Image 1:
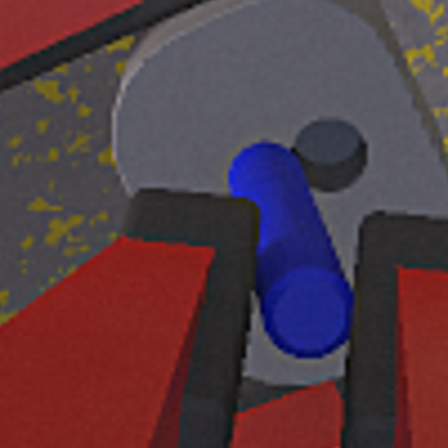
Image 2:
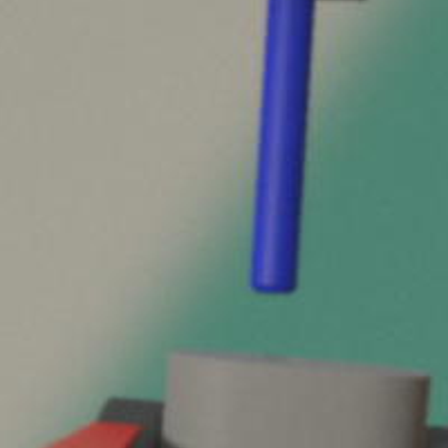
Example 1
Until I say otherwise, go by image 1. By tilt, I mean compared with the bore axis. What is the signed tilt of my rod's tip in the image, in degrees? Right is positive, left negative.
-3°

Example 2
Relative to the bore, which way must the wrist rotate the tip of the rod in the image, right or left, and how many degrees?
Right, 3 degrees

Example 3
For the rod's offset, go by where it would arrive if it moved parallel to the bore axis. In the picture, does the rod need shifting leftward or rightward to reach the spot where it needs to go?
It needs shifting rightward.

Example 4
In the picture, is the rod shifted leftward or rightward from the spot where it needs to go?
It's shifted leftward.

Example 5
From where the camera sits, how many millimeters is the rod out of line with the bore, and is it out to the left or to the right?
4.5 mm, to the left

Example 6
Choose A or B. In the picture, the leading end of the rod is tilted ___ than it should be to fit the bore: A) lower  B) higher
A
